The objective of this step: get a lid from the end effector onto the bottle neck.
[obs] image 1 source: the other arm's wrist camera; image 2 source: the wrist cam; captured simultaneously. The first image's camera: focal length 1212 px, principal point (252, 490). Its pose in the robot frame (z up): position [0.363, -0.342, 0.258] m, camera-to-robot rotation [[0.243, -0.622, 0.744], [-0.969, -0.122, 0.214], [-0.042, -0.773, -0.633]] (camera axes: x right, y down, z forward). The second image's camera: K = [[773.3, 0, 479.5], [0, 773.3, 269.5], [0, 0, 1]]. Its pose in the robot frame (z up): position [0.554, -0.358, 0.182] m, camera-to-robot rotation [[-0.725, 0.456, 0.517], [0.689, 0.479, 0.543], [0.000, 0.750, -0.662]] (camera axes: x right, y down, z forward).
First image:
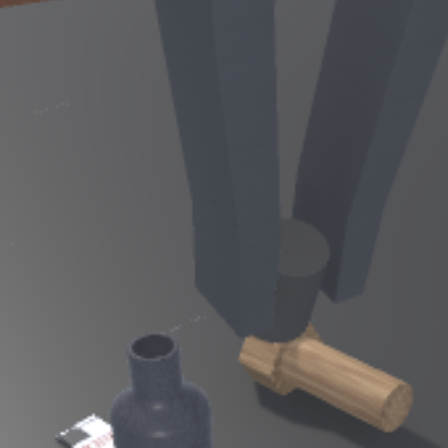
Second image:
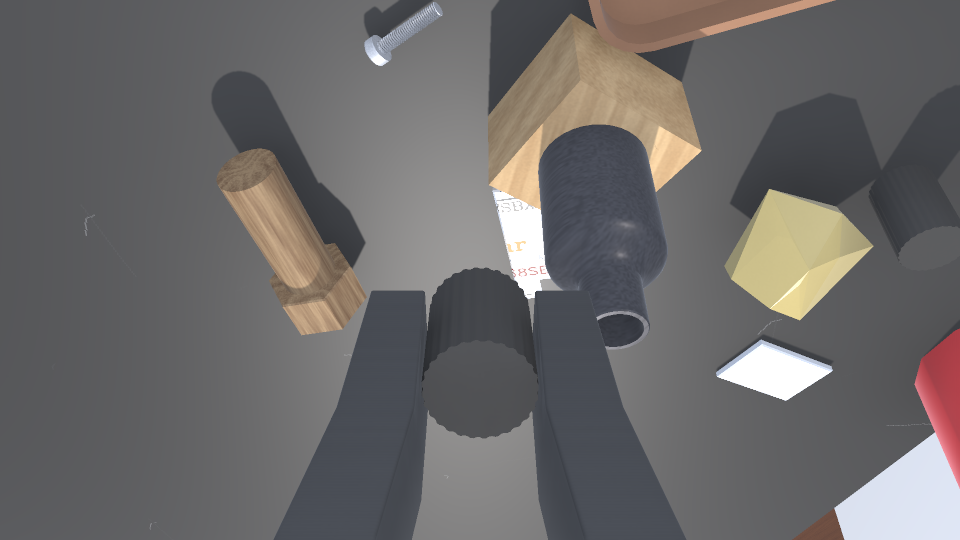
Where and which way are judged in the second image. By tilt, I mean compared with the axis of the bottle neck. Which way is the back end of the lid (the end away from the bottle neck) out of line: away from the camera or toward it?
Toward it
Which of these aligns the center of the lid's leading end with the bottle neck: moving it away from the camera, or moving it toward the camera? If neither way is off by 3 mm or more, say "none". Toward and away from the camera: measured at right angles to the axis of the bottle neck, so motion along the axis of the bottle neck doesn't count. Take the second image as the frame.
Away
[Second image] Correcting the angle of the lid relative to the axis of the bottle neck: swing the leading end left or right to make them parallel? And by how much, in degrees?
Right, 2.8 degrees
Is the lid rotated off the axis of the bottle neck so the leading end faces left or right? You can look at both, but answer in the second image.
Left
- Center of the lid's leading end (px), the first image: (273, 314)
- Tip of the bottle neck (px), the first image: (153, 346)
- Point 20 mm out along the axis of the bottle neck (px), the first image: (145, 280)
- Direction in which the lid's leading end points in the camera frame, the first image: [-0.16, 0.51, 0.84]
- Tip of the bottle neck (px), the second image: (616, 330)
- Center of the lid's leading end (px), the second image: (479, 312)
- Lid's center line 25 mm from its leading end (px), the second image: (480, 385)
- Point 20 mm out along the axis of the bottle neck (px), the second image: (628, 412)
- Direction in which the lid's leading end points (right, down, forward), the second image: [-0.01, -0.44, 0.90]
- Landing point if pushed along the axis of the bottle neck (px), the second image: (479, 287)
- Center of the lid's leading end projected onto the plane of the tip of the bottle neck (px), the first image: (273, 335)
